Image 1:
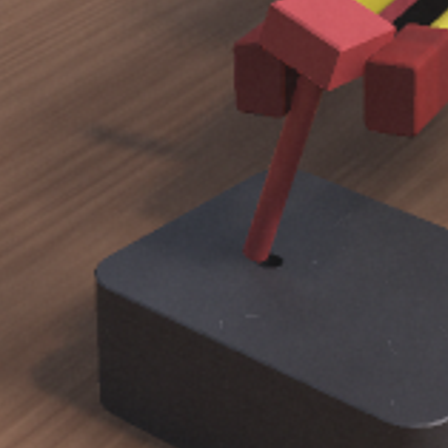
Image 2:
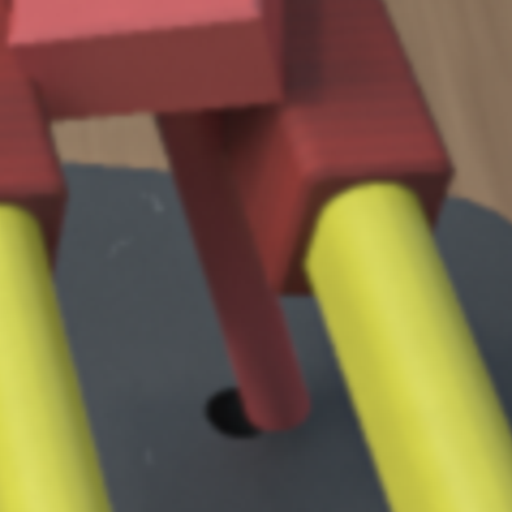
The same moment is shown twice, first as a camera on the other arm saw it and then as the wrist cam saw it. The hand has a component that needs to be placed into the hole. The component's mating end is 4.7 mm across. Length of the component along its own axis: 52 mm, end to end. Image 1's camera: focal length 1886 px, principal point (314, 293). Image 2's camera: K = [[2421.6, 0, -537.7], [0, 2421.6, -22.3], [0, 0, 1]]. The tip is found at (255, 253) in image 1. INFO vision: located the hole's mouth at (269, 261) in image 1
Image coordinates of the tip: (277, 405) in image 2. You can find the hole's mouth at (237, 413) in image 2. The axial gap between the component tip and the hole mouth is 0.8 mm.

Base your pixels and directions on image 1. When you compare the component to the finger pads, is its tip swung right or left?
Left
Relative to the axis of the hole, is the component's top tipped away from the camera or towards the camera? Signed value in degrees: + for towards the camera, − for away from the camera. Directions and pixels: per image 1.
7
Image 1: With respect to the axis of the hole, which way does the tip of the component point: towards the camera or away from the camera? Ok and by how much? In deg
Away, 7°
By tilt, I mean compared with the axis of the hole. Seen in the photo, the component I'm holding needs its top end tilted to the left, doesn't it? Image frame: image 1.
Yes
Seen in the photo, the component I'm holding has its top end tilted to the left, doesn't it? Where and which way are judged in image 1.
No
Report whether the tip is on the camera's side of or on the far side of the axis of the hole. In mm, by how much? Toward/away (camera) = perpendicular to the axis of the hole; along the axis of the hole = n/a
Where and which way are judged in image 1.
Far side, 1 mm
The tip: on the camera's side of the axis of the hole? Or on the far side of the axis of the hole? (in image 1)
Far side
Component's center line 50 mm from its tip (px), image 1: (331, 23)
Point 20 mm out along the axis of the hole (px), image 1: (271, 164)
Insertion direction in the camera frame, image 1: [-0.03, 0.85, 0.53]
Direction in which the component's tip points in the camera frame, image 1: [-0.27, 0.75, 0.60]
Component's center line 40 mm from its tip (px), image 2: (172, 62)
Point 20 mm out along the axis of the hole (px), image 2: (261, 241)
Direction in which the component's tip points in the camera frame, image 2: [0.38, 0.69, 0.62]
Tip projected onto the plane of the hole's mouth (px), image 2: (276, 411)
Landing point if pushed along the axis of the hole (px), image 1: (255, 256)
